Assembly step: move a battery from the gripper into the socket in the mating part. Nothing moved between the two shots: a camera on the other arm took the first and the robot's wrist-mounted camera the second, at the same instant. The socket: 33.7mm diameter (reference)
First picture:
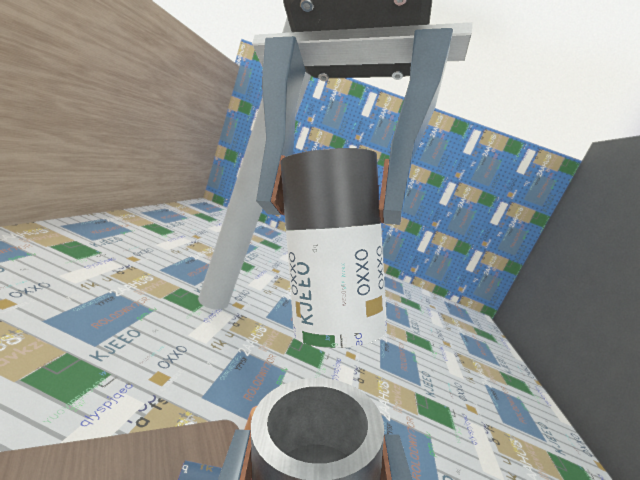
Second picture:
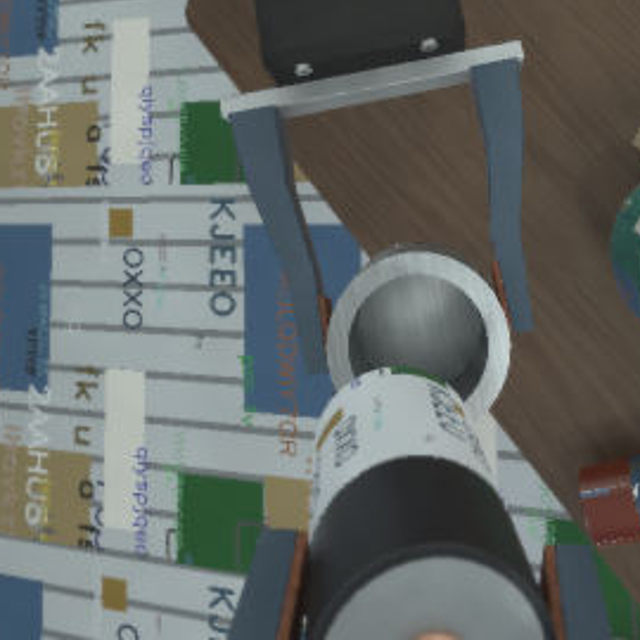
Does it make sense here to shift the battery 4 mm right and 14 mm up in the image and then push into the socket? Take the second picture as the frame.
No. Tilt the battery's back end 7° left and 8° up in the image, pivoting on its tip. Then make that move, and slide it straight in.
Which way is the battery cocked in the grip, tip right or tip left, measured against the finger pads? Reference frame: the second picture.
left
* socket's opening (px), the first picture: [317, 419]
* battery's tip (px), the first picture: [340, 330]
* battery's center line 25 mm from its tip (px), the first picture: [335, 261]
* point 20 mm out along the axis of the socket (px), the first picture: [319, 366]
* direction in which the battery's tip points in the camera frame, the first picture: [0.07, 0.99, 0.07]
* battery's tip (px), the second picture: [394, 446]
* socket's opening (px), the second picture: [418, 346]
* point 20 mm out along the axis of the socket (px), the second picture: [417, 366]
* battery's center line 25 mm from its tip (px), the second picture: [406, 515]
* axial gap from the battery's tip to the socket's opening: 26 mm
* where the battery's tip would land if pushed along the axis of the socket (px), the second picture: [399, 409]
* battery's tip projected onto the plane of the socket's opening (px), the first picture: [337, 393]
